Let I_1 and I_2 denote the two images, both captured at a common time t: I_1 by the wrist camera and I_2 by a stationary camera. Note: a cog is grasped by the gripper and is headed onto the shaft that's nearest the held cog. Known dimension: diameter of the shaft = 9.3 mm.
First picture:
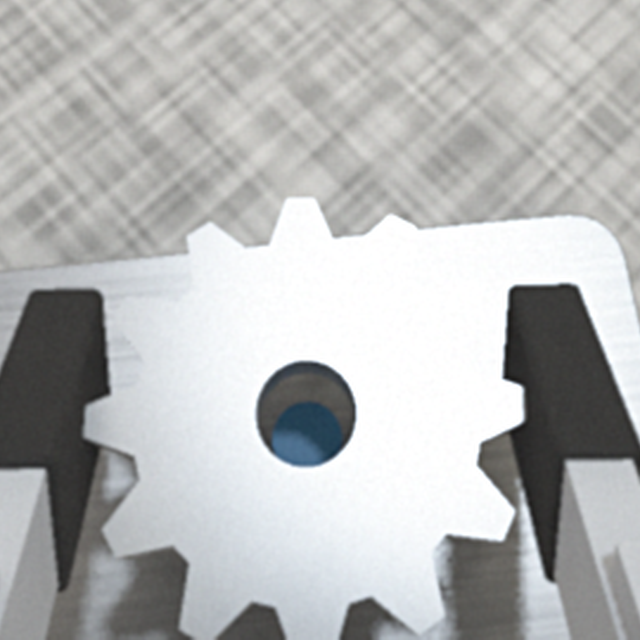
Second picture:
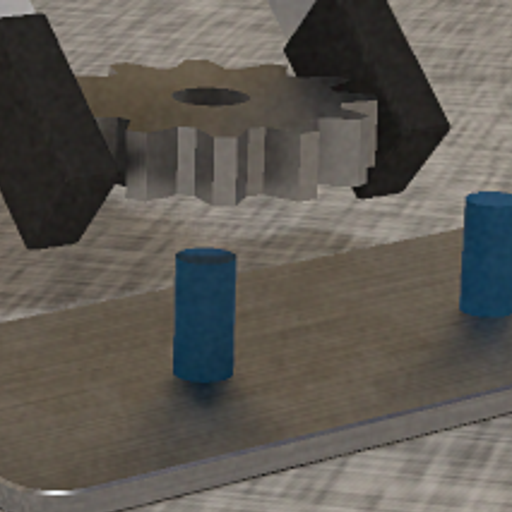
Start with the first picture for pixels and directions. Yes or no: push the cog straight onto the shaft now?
Yes. It's lined up and straight, so guide it straight on.
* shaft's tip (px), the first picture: [307, 438]
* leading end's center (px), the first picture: [306, 423]
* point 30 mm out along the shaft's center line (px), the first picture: [307, 406]
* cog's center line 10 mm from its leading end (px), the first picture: [306, 412]
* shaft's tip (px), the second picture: [206, 256]
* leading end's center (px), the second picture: [208, 162]
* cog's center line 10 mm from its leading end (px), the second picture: [210, 97]
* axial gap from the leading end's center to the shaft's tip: 1.45 cm
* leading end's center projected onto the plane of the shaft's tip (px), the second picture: [206, 256]
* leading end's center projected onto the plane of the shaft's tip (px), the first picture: [306, 437]
